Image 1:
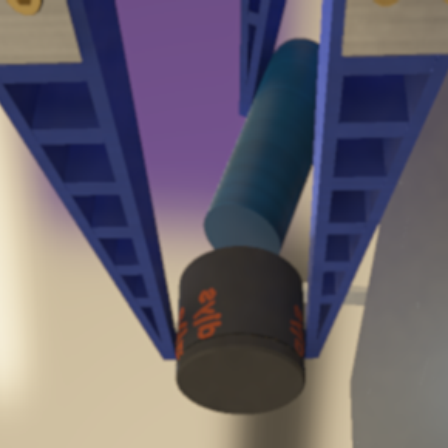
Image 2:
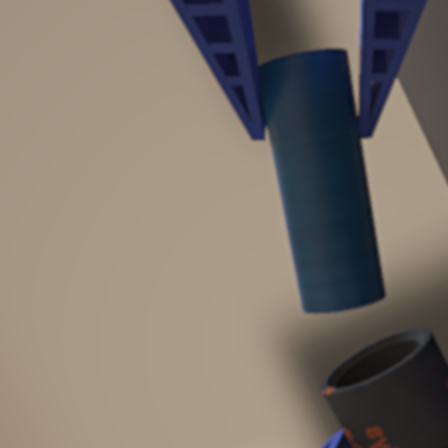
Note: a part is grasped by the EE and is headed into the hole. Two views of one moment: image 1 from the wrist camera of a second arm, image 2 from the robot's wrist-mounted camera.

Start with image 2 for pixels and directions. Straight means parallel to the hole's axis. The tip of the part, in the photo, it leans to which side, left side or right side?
left

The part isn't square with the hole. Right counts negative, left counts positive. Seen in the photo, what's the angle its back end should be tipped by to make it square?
18°

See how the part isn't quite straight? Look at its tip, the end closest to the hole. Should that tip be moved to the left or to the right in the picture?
Right
